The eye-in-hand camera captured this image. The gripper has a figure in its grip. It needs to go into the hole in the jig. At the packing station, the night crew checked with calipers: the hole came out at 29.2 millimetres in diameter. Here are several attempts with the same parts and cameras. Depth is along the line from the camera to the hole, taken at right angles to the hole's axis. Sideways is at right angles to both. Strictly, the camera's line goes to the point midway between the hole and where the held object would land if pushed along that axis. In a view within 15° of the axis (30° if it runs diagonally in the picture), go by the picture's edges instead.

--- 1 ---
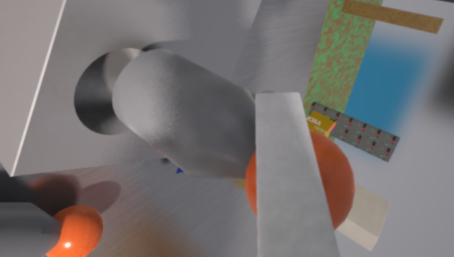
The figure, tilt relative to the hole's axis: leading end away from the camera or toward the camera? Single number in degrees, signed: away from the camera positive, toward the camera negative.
-2
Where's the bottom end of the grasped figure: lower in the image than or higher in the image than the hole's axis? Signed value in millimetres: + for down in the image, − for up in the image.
-6
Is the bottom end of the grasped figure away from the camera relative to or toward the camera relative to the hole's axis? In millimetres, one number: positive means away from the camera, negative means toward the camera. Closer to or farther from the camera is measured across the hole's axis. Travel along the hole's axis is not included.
4
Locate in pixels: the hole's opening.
[125, 93]
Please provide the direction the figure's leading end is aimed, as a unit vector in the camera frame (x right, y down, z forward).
[-0.79, -0.42, 0.45]

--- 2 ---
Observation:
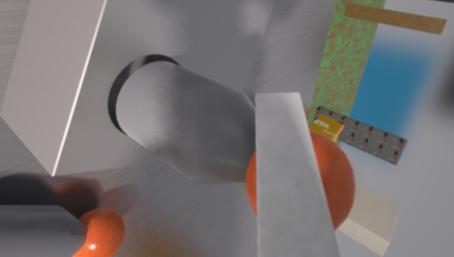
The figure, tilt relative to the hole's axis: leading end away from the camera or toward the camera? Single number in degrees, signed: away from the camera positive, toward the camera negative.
0
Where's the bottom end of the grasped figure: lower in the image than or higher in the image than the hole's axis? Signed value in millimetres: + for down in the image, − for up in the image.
0
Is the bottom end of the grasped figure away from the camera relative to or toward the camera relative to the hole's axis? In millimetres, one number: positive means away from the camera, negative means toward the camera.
1
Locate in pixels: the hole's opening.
[152, 97]
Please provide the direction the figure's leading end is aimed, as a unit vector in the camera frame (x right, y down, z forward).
[-0.80, -0.35, 0.49]

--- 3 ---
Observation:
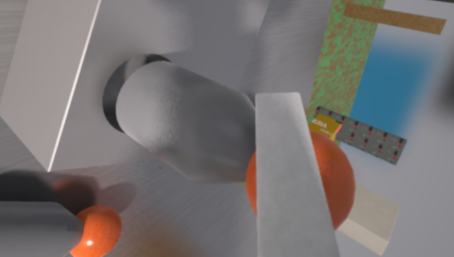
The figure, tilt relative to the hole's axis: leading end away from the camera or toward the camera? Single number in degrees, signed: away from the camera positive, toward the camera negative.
0
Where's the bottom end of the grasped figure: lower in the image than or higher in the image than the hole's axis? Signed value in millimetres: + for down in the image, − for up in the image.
0
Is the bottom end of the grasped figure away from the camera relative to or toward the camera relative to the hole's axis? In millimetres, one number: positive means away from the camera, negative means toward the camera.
0
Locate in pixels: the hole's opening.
[146, 95]
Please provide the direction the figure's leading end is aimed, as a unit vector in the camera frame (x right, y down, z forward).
[-0.80, -0.35, 0.49]

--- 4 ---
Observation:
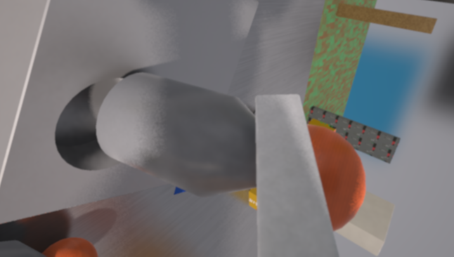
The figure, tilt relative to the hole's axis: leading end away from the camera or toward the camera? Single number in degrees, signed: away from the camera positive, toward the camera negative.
-5
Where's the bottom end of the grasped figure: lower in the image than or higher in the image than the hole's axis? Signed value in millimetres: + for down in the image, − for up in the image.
-6
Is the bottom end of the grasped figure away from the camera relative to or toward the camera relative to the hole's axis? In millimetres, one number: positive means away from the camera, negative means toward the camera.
2
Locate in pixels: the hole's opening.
[112, 125]
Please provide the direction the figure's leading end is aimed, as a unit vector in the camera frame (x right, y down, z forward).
[-0.90, -0.25, 0.35]

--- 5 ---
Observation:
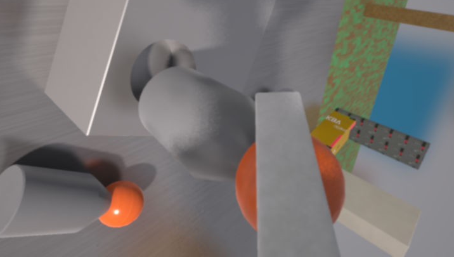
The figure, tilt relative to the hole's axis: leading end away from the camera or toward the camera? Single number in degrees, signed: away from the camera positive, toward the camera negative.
7
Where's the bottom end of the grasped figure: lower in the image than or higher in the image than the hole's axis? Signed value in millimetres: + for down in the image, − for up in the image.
7
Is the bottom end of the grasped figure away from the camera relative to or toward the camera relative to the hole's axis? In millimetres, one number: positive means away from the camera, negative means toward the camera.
-1
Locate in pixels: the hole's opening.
[166, 76]
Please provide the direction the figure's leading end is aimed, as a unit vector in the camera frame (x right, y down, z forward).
[-0.67, -0.35, 0.65]

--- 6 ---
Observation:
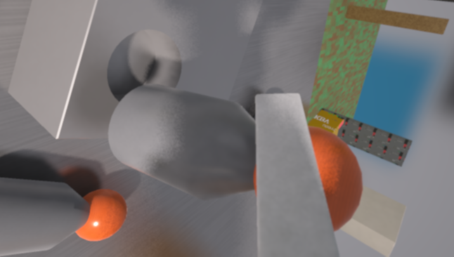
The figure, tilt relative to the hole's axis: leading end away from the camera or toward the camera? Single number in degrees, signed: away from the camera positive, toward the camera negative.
-2
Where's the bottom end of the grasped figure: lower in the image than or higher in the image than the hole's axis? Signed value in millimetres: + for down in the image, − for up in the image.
16
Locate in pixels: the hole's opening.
[148, 71]
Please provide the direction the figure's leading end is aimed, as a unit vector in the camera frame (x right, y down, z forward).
[-0.87, -0.20, 0.45]

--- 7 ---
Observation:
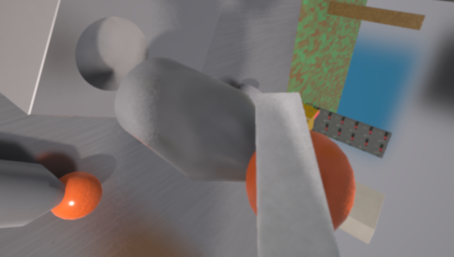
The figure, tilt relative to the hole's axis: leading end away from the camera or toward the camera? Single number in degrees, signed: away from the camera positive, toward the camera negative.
1
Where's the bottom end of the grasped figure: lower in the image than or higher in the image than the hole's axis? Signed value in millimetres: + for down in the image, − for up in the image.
8
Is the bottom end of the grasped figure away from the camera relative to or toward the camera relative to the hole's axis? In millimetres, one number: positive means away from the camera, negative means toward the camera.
-2
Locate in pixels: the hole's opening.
[116, 55]
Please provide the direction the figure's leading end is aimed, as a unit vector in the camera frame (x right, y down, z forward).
[-0.79, -0.38, 0.48]

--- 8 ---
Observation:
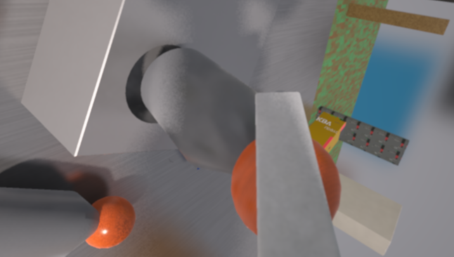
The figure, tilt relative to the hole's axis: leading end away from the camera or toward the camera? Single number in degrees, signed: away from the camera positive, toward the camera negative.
8
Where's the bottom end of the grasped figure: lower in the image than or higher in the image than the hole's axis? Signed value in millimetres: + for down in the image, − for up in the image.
-3
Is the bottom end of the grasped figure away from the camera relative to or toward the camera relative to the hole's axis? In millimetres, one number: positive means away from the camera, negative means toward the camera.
3
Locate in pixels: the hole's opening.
[165, 85]
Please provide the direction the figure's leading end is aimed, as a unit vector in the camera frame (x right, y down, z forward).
[-0.62, -0.47, 0.62]
